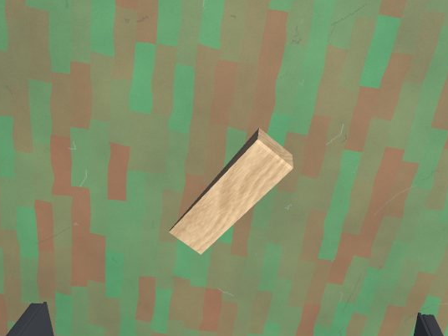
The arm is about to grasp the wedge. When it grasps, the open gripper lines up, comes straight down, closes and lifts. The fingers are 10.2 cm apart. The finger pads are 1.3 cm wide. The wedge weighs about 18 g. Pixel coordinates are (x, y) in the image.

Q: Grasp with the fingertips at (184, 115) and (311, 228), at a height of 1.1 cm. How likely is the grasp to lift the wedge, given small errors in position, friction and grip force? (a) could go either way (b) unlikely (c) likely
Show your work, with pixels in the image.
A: Way in: clear.
The fingers overlap it by 0.8 cm from their tips.
Width at the pads: 2.6 cm
Once gripped, the pads press on it head-on.
Weight: about 18 g
Center of mass: (239, 185), 1.2 cm horizontally from the middle of where it's gripped
The pads can hold that.
Answer: c
